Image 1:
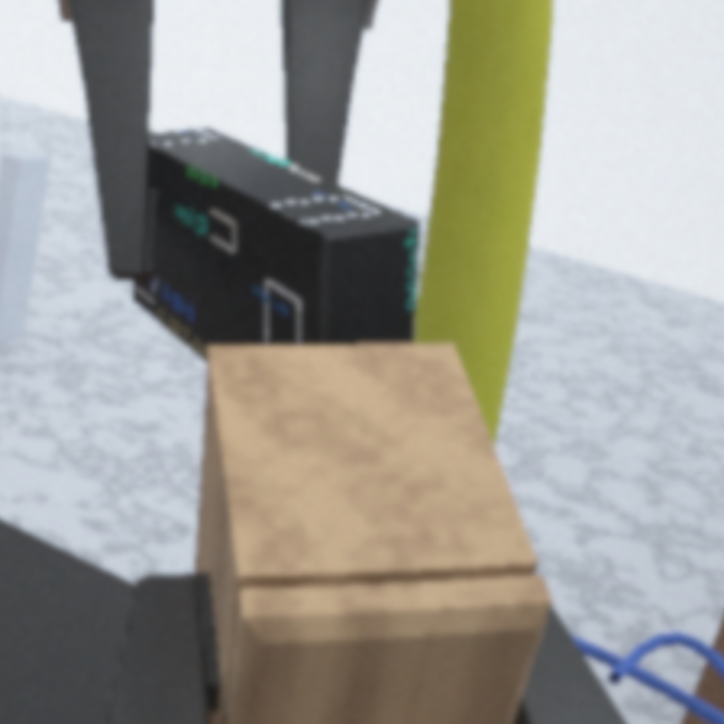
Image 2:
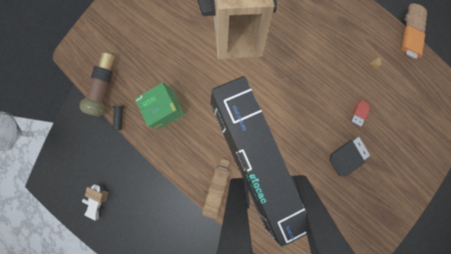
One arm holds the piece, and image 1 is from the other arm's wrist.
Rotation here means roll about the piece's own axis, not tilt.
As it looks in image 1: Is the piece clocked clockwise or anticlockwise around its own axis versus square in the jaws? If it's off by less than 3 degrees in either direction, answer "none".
none
